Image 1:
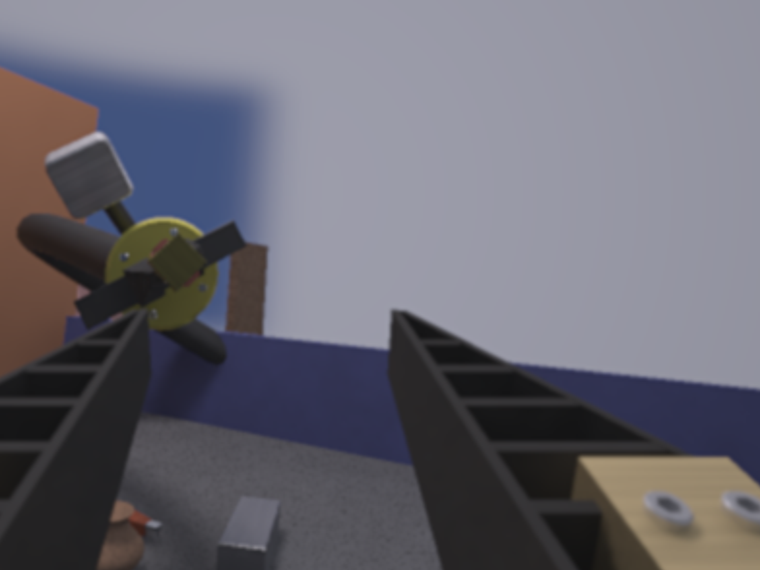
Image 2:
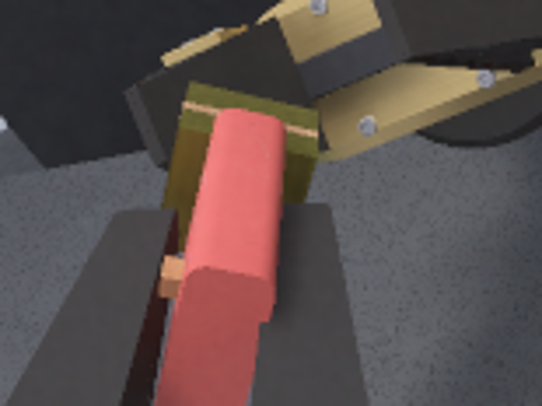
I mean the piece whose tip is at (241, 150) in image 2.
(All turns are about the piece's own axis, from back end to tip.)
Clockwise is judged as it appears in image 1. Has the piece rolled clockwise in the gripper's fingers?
no
